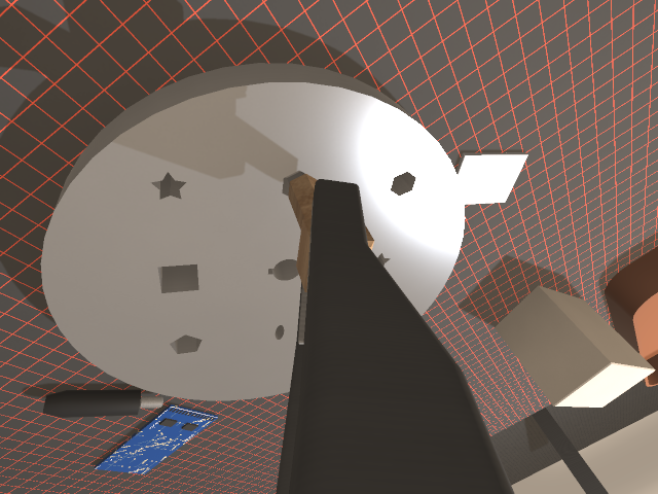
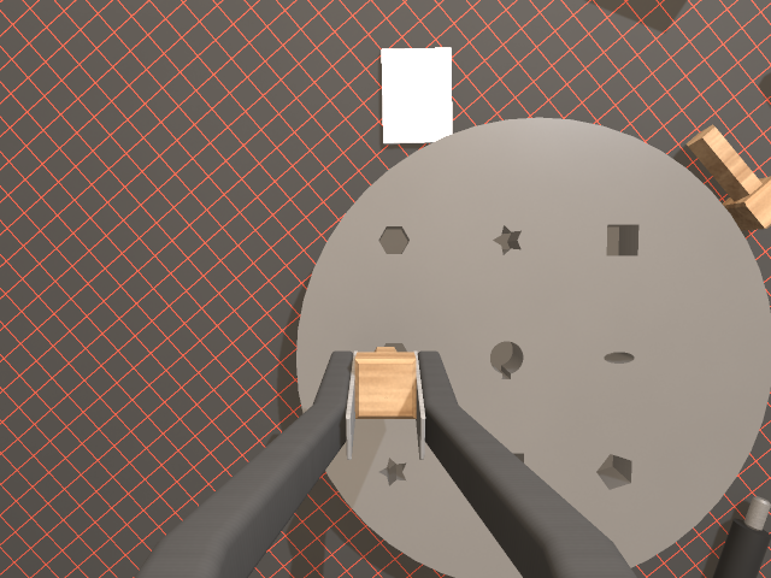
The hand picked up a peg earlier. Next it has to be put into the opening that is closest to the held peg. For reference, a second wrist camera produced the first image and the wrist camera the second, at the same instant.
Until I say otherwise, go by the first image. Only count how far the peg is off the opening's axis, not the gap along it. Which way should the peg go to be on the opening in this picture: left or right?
left
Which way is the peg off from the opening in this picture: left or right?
right
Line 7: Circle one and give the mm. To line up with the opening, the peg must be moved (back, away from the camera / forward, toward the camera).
Back, away from the camera, 2.4 mm
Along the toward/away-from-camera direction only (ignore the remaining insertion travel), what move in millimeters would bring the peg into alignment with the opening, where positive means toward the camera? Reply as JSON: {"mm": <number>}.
{"mm": -2.4}
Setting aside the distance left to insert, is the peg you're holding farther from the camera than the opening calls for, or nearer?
Nearer
